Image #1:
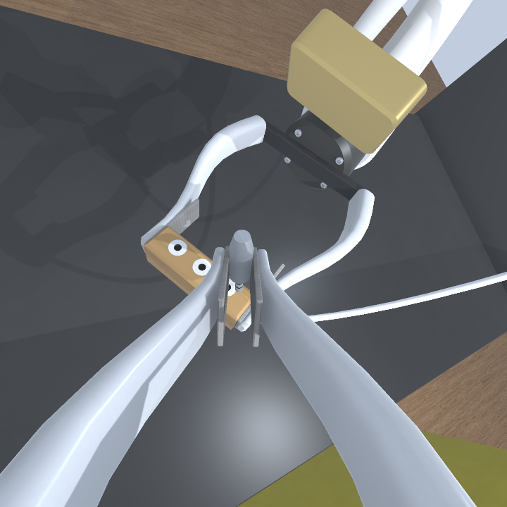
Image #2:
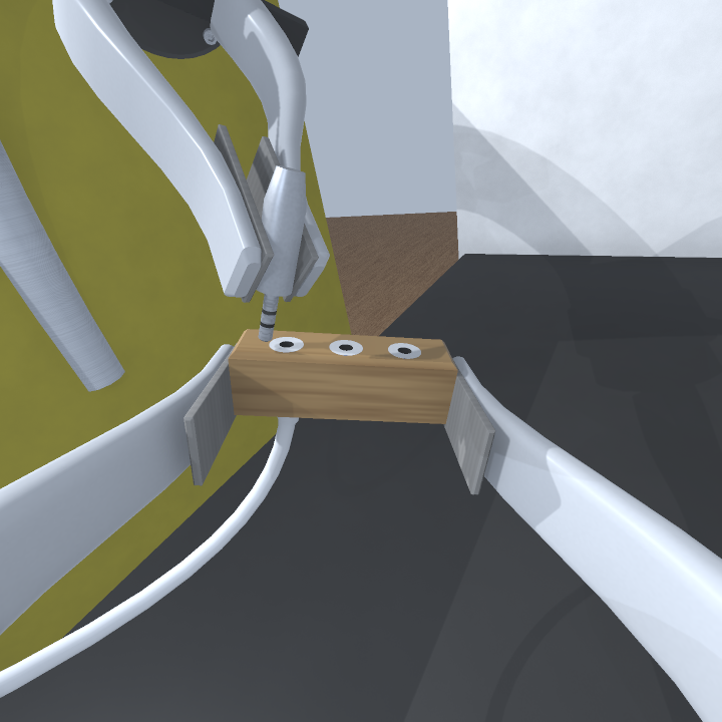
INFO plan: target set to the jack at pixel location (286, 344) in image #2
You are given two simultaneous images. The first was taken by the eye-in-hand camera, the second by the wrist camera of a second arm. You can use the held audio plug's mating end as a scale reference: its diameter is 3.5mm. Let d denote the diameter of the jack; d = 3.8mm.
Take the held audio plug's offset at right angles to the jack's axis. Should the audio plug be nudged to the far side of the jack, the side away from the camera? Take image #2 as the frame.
Yes

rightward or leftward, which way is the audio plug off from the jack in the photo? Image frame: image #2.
leftward

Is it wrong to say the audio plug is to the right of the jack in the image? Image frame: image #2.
Yes

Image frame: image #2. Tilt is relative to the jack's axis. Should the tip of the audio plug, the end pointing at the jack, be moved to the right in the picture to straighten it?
Yes
